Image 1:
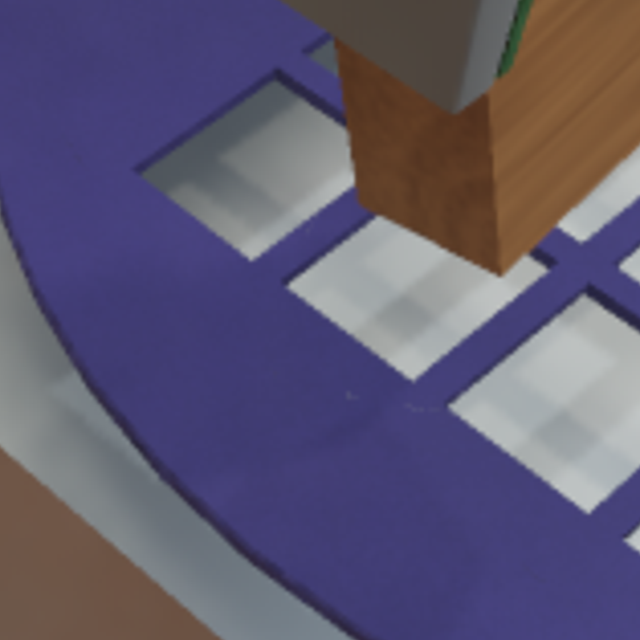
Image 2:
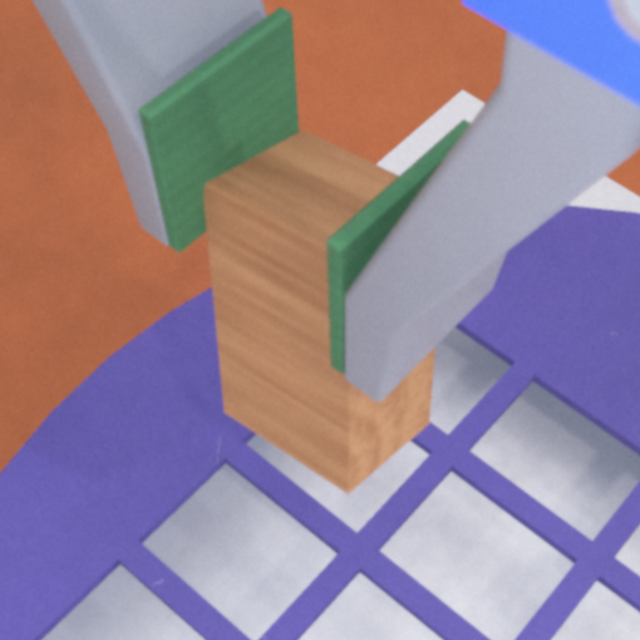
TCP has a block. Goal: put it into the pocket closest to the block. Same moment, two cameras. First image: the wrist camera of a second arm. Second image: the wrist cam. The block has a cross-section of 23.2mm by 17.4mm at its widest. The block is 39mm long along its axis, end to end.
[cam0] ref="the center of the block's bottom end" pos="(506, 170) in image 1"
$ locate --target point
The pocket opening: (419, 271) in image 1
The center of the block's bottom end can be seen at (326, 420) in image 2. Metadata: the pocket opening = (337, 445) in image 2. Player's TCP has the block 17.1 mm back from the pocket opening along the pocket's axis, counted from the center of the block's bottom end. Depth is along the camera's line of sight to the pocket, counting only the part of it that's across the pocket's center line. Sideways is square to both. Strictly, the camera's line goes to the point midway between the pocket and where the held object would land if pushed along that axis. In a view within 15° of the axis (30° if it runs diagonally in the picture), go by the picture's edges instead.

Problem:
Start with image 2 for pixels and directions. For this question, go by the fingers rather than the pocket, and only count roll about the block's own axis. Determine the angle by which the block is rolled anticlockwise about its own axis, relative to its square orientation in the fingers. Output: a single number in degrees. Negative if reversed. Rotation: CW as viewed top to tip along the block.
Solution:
-1

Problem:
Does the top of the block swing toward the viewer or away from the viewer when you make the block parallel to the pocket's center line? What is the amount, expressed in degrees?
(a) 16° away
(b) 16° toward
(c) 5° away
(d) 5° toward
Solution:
b

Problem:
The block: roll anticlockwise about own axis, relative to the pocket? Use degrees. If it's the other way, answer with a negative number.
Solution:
0

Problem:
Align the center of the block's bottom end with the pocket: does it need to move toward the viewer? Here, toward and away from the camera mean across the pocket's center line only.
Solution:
No

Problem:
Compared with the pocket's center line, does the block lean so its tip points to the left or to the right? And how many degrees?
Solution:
Left, 1°
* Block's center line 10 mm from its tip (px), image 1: (501, 95)
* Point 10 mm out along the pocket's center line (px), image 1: (439, 206)
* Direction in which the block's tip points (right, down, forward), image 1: [0.29, 0.58, 0.76]
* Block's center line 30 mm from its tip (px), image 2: (325, 248)
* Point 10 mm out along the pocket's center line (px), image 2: (336, 414)
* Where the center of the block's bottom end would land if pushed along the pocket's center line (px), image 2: (329, 474)
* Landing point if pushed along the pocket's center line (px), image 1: (467, 284)

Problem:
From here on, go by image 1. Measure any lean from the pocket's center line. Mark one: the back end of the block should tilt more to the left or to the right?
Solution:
right

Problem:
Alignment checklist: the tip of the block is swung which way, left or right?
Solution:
right
